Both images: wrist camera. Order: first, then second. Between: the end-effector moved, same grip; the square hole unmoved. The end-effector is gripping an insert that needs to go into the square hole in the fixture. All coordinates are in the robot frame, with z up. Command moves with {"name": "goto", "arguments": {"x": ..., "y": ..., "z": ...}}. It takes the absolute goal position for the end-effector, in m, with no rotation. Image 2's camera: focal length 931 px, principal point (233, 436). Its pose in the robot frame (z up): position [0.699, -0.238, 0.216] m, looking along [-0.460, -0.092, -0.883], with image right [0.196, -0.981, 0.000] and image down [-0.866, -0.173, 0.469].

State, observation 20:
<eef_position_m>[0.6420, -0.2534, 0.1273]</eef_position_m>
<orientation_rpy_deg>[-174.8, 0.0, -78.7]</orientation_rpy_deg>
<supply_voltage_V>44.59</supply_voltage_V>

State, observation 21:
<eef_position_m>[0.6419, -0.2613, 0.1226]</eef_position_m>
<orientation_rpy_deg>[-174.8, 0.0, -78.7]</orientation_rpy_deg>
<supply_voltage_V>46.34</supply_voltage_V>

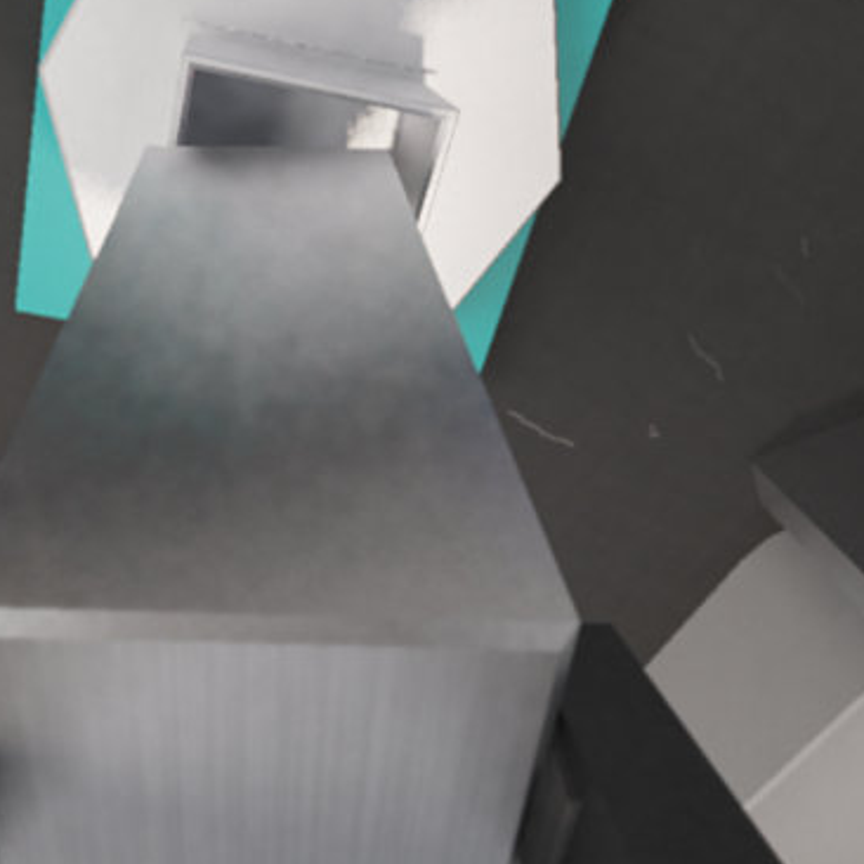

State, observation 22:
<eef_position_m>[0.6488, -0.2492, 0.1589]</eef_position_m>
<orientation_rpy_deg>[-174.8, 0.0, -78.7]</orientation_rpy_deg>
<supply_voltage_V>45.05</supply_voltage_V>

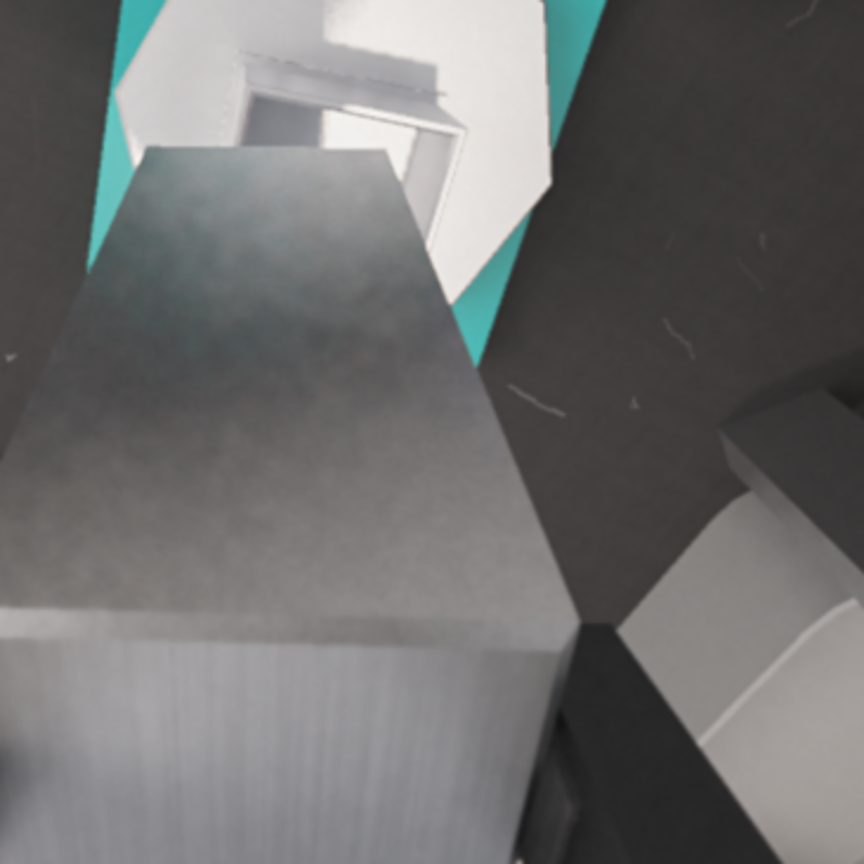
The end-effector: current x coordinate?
0.6488

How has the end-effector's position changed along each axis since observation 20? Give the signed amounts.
[0.0068, 0.0042, 0.0316]

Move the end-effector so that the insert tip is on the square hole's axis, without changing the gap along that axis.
{"name": "goto", "arguments": {"x": 0.6479, "y": -0.2650, "z": 0.1589}}

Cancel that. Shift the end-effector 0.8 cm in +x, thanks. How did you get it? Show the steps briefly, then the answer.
Now at [0.6488, -0.2492, 0.1589]
Move by [0.0080, 0.0000, 0.0000]
x: 0.6488 + 0.0080 = 0.6568
y: -0.2492 + 0.0000 = -0.2492
z: 0.1589 + 0.0000 = 0.1589
So: {"name": "goto", "arguments": {"x": 0.6568, "y": -0.2492, "z": 0.1589}}
